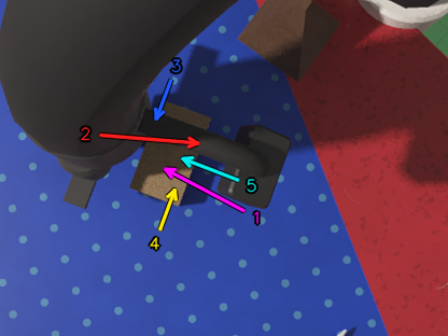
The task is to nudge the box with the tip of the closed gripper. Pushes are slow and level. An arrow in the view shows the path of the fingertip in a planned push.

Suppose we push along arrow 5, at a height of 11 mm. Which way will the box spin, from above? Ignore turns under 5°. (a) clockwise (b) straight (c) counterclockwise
b
